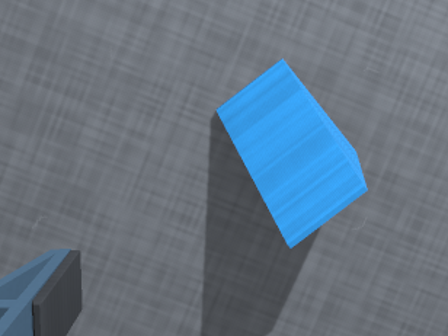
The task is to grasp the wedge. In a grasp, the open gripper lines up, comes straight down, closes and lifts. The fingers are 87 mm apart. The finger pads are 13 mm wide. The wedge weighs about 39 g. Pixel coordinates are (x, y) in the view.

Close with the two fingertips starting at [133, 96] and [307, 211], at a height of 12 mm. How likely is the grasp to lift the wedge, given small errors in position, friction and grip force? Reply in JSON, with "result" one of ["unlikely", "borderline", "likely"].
{"result": "unlikely"}
